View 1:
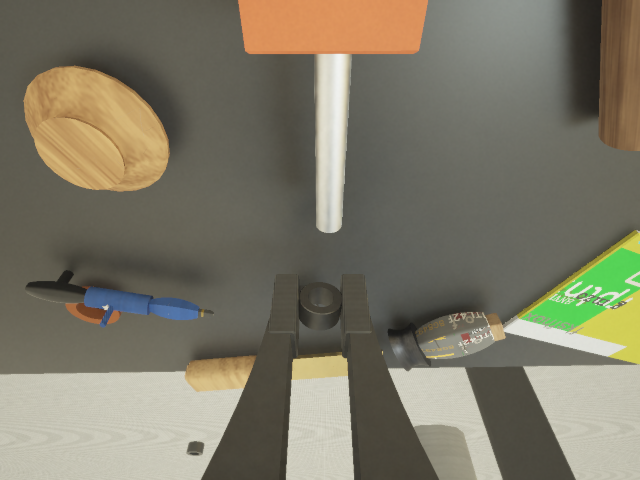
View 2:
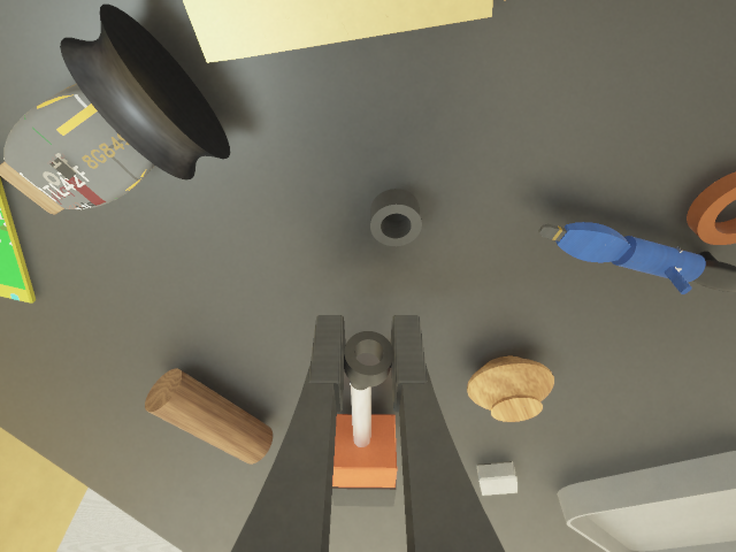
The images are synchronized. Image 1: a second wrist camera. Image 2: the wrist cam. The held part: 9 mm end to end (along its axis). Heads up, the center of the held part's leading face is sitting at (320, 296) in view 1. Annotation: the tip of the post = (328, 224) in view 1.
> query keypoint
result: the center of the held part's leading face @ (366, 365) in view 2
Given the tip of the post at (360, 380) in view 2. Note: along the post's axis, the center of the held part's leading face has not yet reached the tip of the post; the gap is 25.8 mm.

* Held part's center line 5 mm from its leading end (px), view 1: (319, 306)
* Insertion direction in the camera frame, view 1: [0.00, -0.73, -0.69]
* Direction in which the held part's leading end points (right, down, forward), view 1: [0.08, -0.79, -0.60]
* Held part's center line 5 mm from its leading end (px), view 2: (368, 358)
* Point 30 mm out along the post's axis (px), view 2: (359, 334)
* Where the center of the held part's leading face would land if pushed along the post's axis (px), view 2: (366, 403)
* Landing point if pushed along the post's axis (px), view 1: (321, 245)
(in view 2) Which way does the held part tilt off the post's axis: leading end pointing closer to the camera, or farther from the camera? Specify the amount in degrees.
6° farther
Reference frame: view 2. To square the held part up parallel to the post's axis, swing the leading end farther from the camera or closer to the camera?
Closer
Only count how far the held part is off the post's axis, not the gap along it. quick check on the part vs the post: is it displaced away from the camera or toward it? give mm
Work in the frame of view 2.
toward the camera, 9.9 mm
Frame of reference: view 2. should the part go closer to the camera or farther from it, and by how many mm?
farther from the camera, 9.9 mm
